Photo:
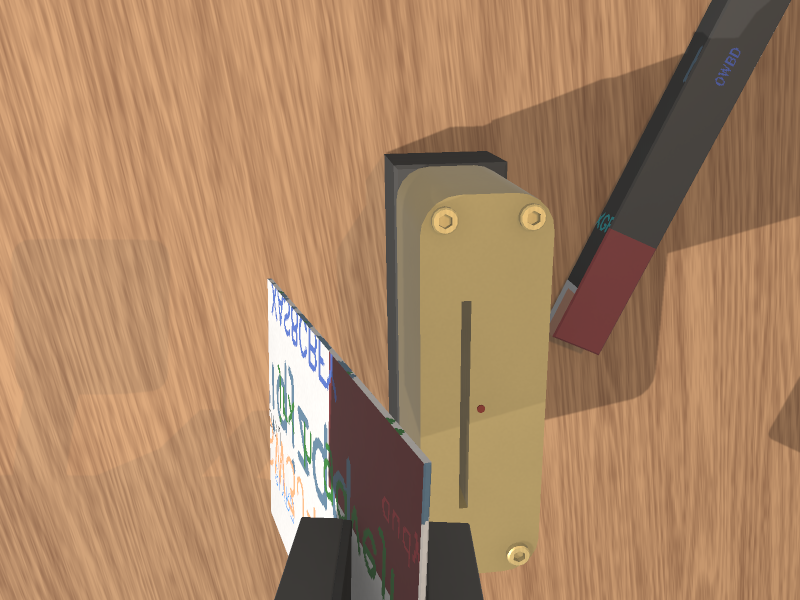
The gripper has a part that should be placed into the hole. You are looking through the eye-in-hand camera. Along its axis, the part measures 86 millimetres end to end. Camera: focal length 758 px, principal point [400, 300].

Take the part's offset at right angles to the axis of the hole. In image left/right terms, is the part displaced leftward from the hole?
Yes
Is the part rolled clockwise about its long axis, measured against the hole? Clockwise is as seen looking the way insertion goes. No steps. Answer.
Yes
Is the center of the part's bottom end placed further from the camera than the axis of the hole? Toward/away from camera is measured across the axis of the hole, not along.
No
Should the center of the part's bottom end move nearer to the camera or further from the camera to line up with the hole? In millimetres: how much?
Further, 18.6 mm
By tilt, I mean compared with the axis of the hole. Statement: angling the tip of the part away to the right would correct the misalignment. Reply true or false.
true
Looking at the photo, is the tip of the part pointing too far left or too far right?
It's pointing too far left.
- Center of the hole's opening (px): [464, 409]
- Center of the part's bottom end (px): [271, 399]
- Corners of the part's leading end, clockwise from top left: [267, 285], [271, 284], [274, 505], [270, 506]
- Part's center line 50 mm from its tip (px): [333, 517]
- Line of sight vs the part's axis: 25°
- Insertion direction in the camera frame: [-0.12, -0.31, 0.94]
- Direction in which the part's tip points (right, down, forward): [-0.35, -0.25, 0.90]
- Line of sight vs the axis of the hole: 29°
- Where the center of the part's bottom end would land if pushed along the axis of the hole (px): [273, 377]
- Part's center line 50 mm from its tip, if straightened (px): [259, 540]
